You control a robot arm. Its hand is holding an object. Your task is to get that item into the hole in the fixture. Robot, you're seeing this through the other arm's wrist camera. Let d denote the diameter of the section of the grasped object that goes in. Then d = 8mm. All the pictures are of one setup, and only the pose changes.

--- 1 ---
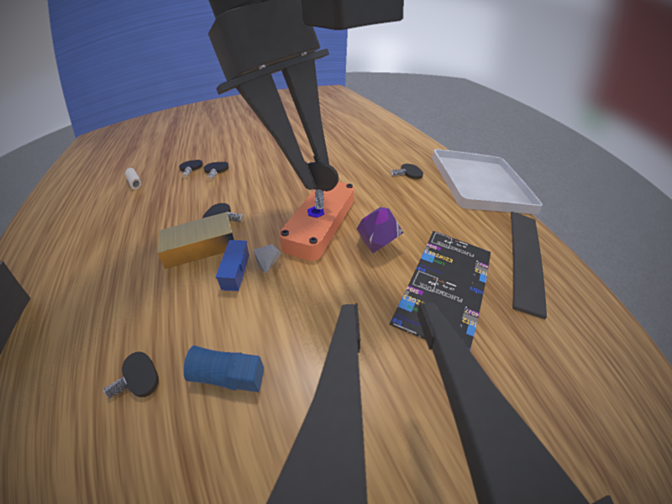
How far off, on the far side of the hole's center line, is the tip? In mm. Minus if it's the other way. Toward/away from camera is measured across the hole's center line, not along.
2
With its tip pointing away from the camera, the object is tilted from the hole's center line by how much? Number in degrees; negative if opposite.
-5
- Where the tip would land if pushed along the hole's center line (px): x=319, y=209

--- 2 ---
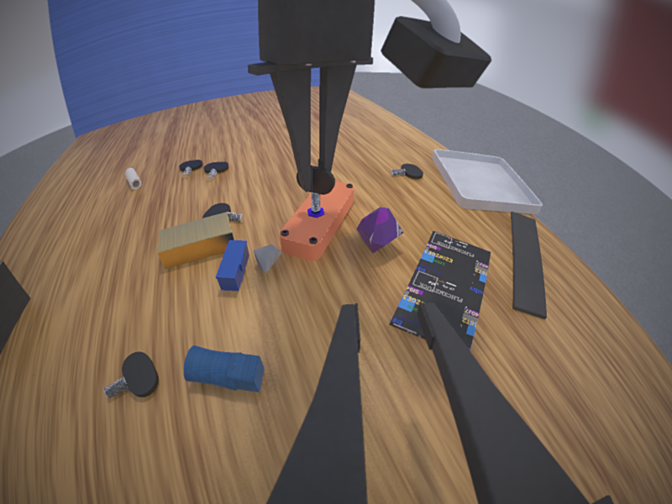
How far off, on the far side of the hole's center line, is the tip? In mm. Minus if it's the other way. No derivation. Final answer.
0
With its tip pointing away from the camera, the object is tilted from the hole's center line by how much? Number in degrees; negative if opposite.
0
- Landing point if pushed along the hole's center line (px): x=315, y=210

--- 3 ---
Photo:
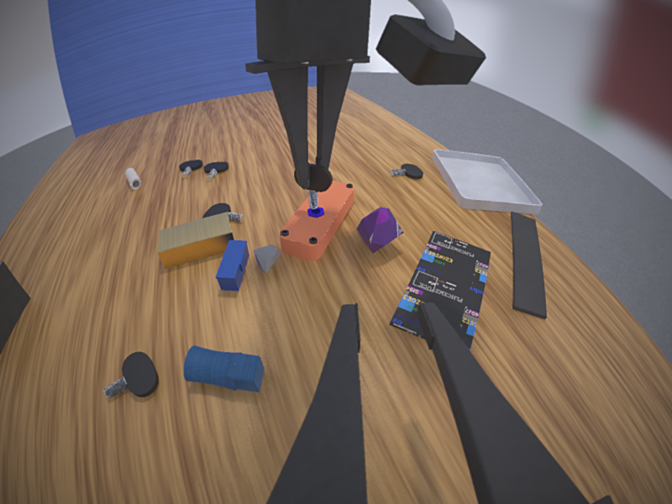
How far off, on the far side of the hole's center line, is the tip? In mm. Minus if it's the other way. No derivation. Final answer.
3
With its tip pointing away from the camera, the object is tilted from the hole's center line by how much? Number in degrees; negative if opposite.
0
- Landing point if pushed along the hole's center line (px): x=313, y=208

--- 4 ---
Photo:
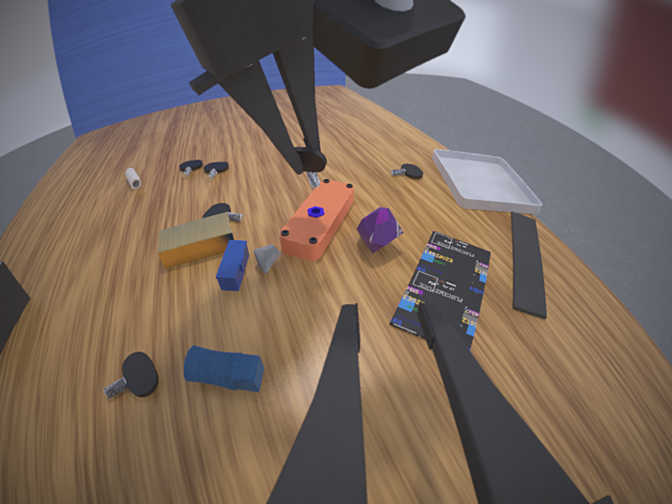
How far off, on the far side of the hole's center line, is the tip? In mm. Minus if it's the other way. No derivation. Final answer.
4
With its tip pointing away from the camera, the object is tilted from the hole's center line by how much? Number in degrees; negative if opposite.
16
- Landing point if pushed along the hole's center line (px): x=315, y=208

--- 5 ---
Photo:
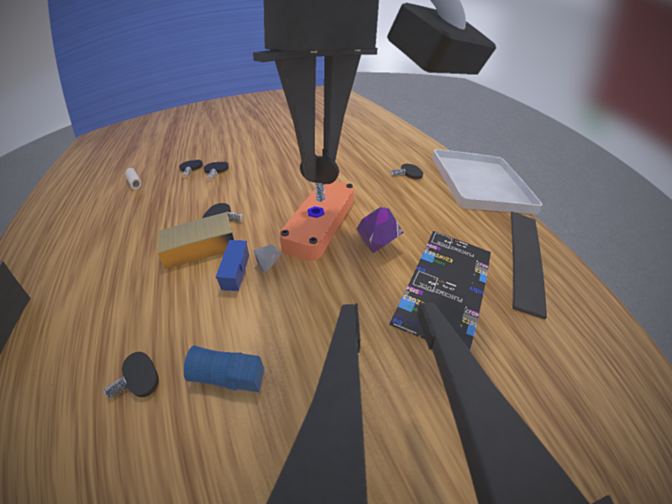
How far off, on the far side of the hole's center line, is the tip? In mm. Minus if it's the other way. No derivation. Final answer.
3
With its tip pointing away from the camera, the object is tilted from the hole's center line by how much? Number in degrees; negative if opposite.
-1
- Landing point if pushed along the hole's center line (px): x=320, y=208

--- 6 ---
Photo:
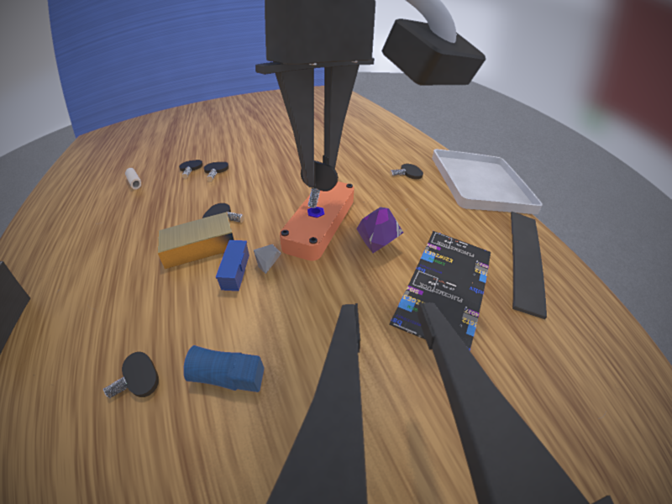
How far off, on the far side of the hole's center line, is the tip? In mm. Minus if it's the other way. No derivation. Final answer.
6
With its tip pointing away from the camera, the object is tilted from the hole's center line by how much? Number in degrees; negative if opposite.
-8
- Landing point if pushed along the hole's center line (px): x=312, y=206

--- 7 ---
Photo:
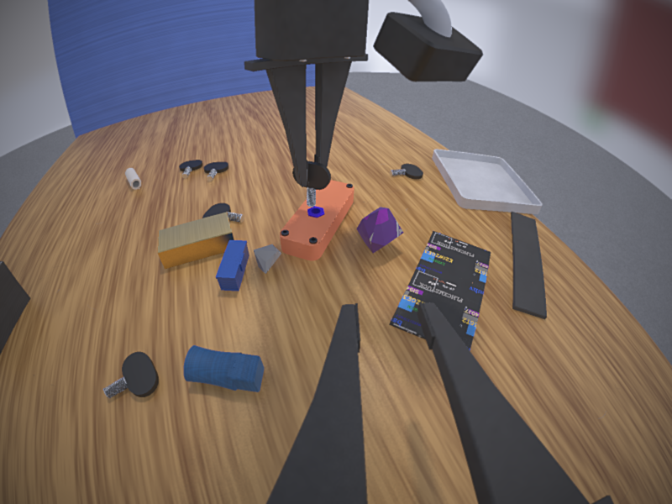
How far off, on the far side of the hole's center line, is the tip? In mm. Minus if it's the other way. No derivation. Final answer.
4
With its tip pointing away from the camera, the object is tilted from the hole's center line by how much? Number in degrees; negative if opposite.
-1
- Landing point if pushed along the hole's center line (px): x=311, y=208

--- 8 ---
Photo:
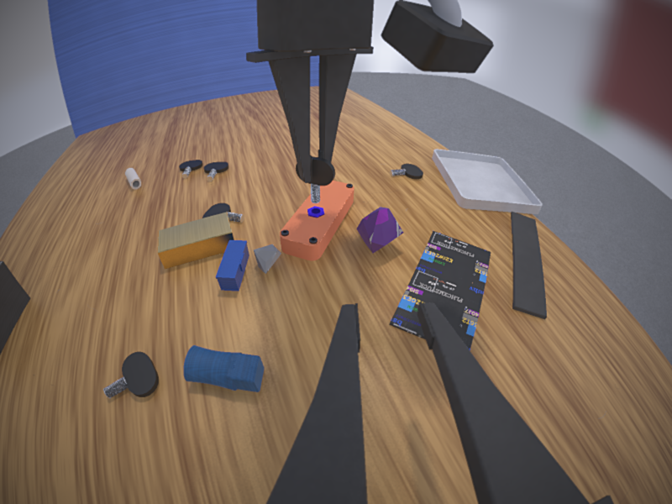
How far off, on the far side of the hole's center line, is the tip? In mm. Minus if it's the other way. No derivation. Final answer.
0
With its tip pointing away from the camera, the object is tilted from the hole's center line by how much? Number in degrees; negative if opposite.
0
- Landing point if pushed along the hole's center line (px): x=315, y=210
